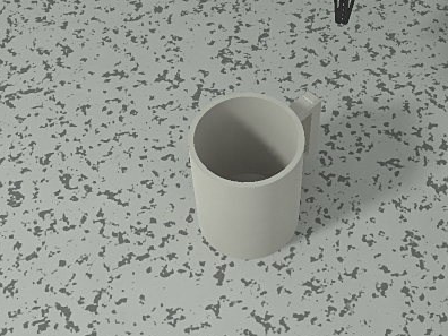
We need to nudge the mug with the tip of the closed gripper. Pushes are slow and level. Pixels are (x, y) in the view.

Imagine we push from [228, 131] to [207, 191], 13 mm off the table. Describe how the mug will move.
It slides, and turns counterclockwise by about 25° (seen from above).
